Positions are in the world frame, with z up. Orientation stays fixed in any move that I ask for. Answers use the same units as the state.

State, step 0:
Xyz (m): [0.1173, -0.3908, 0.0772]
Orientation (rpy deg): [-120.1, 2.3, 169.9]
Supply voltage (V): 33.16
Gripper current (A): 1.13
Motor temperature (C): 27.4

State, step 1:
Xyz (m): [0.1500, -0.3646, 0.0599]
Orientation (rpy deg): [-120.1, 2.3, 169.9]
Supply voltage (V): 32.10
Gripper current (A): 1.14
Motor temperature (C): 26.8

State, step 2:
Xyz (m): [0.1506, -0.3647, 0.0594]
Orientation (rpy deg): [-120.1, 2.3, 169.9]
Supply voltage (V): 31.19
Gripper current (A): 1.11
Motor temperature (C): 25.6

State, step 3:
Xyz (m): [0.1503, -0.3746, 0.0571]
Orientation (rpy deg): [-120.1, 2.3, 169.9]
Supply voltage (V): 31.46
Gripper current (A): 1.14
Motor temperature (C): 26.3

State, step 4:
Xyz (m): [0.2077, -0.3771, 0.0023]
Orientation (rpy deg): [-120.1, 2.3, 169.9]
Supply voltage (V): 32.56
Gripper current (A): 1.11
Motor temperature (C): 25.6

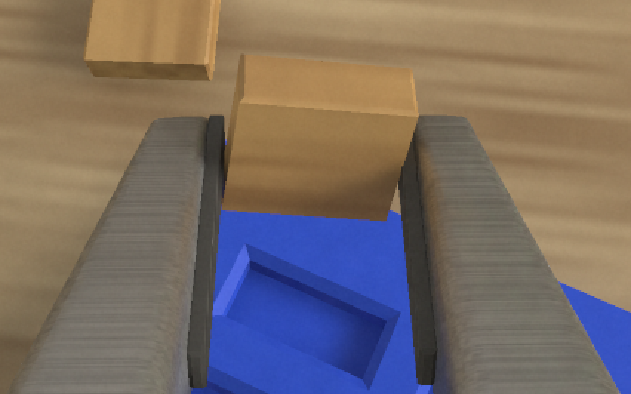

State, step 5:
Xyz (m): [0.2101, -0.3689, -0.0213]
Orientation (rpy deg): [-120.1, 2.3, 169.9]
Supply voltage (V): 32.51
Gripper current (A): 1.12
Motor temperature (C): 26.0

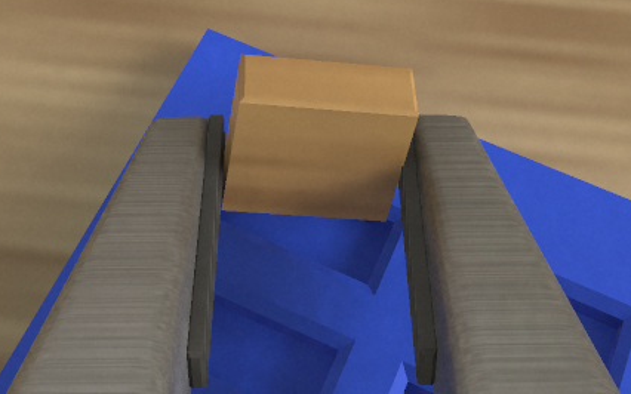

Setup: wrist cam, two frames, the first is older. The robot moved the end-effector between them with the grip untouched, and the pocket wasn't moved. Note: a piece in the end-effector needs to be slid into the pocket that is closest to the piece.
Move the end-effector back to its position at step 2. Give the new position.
[0.1506, -0.3647, 0.0594]
